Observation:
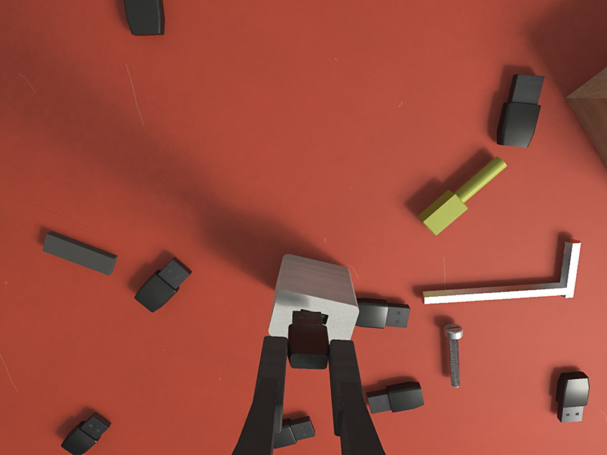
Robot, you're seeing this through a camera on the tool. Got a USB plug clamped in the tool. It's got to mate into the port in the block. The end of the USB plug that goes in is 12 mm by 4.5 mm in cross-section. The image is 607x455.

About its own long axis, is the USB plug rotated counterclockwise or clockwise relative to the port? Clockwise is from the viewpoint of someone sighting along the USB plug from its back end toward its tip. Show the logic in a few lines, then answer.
Across its tip, its midline runs from (292, 315) to (320, 316)
Matched to the port, that would run from (292, 312) to (320, 318)
So it's rolled about 11° counterclockwise
Final answer: Counterclockwise

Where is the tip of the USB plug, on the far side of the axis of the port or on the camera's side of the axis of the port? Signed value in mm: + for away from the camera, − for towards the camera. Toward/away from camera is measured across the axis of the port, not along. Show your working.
Tip at (306, 315), port at (313, 316)
Gap along the axis ≈ 5.3 mm
Pushed straight in, it lands at (306, 309)
Its miss has a component of 7.7 px towards the camera
Scale that way ≈ 2.05 px/mm
Offset = 7.7 / 2.05 = 3.8 mm
Final answer: -3.8

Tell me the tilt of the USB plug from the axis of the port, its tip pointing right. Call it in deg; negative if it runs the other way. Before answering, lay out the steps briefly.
Tip at (306, 315)
30 mm back along its center line: (308, 359)
If it were straight, that would be at (306, 360)
The difference has a component of 2.2 px right
At about 2.88 px/mm, that's 2.2 / 2.88 = 0.8 mm
Its back end leans asin(0.8 / 30) = 2° that way, so its tip points left
Final answer: -2

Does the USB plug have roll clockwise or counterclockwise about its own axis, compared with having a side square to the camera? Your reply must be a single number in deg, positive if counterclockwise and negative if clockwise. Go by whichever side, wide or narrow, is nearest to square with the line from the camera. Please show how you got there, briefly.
Across its tip, its midline runs from (292, 315) to (320, 316)
Square to the camera, that would run from (292, 316) to (320, 314)
So it's rolled about 6° clockwise
Final answer: -6

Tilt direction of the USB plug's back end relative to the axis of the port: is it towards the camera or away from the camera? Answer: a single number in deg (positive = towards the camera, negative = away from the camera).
0

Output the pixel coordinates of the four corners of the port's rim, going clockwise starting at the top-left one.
(300, 308), (328, 315), (325, 324), (297, 318)

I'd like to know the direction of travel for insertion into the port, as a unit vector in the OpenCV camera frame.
[0.01, -0.31, 0.95]

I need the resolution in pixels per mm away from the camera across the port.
2.0

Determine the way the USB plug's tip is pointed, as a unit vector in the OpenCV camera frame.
[-0.02, -0.31, 0.95]

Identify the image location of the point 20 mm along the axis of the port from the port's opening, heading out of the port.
(314, 343)

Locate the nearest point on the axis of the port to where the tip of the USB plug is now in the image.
(313, 323)
